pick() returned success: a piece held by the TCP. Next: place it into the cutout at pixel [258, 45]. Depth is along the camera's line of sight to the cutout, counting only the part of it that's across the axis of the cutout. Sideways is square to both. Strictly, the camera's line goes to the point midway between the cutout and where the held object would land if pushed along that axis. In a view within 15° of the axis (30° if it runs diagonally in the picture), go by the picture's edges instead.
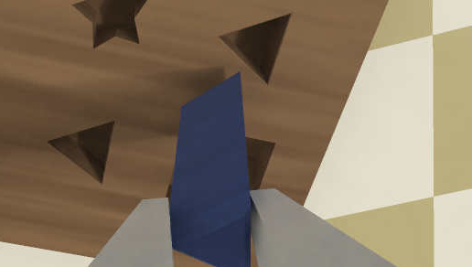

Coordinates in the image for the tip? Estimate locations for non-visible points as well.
(220, 102)

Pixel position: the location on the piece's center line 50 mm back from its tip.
(221, 199)

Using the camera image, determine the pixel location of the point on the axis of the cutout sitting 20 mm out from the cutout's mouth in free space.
(271, 69)

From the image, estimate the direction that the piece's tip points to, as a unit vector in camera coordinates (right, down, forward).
[0.10, -0.58, 0.81]

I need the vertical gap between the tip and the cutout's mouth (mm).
2.9 mm

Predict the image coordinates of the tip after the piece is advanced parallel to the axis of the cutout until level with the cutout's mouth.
(219, 99)

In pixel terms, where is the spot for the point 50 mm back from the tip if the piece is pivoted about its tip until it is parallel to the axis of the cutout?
(245, 188)

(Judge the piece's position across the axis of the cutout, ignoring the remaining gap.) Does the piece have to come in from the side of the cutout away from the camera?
Yes

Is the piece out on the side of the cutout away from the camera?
Yes

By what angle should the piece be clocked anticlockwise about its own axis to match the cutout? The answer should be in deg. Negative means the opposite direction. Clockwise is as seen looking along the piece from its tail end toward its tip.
-18

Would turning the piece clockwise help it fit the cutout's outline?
Yes.

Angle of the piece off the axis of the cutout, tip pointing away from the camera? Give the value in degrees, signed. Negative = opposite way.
-1

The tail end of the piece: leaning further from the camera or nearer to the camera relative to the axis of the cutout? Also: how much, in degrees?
further, 1°

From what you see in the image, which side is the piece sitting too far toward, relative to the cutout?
The left

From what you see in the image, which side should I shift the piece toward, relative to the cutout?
The right
